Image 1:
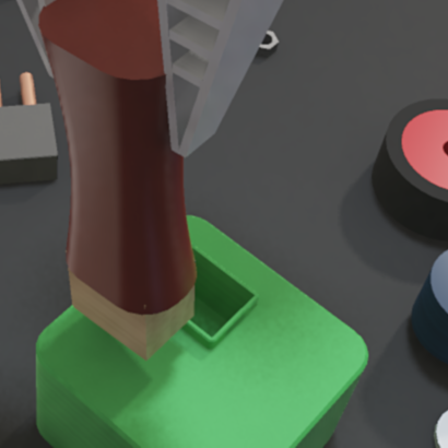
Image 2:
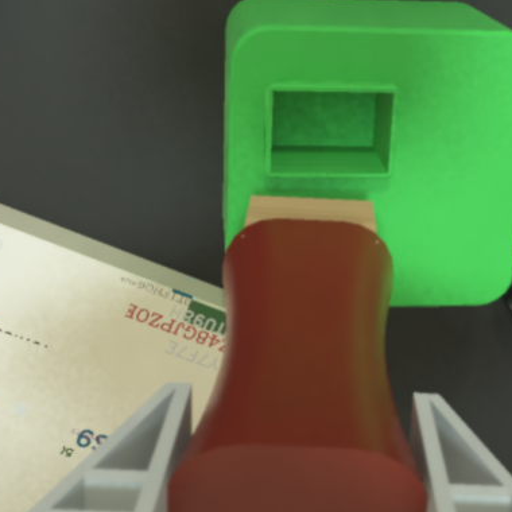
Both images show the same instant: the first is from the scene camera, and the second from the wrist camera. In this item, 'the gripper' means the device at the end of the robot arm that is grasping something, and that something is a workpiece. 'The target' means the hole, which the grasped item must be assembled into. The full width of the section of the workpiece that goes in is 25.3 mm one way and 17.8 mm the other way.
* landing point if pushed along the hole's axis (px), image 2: (307, 225)

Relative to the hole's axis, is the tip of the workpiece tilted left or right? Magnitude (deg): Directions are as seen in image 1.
right, 6 degrees

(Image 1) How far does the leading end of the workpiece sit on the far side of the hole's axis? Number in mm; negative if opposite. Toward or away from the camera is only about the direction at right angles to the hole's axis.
-15

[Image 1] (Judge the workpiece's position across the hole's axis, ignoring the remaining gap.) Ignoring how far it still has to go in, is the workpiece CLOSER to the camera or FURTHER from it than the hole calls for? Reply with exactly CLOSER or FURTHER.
CLOSER
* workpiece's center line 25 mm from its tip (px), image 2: (307, 286)

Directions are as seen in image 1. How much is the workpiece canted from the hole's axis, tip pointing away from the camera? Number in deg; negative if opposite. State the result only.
-4

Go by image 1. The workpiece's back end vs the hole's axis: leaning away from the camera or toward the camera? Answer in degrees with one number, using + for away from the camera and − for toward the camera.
+4
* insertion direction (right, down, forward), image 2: [-0.12, -0.31, 0.94]
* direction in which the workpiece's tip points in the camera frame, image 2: [0.00, -0.31, 0.95]
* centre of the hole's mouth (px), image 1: (196, 287)
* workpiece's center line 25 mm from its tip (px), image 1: (129, 250)

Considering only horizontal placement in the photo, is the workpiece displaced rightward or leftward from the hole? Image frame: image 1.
It's displaced leftward.
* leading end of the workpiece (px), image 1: (132, 313)
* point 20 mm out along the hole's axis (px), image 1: (205, 243)
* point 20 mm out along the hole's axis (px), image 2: (345, 162)
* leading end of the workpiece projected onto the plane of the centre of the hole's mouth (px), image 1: (131, 325)
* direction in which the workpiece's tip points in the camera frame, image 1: [0.04, 0.68, 0.73]

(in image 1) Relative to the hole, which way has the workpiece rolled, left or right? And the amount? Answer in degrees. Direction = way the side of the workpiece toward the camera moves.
0 degrees
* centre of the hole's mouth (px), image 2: (331, 133)
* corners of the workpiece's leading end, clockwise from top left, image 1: (75, 308), (120, 269), (190, 318), (146, 360)
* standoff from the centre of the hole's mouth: 6 mm
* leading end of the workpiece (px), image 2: (310, 235)

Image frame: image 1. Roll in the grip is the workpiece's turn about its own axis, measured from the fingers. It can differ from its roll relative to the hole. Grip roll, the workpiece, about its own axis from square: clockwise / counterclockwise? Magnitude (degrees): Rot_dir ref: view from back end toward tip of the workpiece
0 degrees

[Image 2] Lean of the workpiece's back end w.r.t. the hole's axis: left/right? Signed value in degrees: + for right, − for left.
-7
